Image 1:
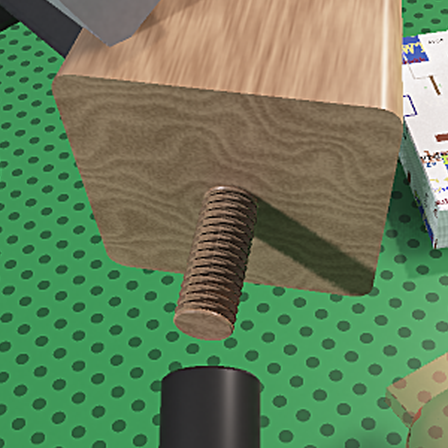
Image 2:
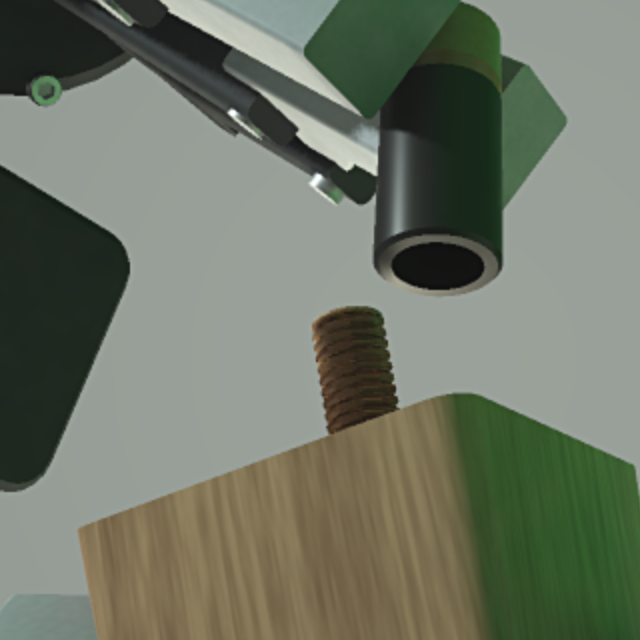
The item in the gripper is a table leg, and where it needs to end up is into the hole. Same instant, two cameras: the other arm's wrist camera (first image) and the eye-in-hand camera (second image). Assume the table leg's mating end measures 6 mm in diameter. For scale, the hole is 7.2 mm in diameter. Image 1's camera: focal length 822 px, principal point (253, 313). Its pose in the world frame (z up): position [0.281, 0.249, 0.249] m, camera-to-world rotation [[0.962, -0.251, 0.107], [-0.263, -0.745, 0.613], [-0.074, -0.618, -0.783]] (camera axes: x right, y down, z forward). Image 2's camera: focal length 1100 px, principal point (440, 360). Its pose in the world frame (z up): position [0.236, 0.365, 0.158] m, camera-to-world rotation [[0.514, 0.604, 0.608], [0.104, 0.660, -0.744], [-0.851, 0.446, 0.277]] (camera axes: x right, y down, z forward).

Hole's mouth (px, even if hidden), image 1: (210, 379)
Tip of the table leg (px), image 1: (202, 327)
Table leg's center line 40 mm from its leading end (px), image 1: (270, 29)
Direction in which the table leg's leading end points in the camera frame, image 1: [-0.17, 0.87, -0.47]
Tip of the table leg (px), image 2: (346, 320)
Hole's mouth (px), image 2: (437, 267)
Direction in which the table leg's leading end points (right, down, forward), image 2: [-0.18, -0.92, 0.36]
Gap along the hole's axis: 2.7 mm
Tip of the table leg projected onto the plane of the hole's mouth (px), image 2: (348, 291)
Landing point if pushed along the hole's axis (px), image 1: (202, 353)
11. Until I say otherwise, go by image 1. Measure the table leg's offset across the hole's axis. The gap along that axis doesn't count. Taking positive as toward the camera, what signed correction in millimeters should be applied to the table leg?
-8.2 mm
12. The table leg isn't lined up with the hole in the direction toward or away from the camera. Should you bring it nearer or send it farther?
Farther
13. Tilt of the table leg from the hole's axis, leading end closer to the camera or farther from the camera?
Closer
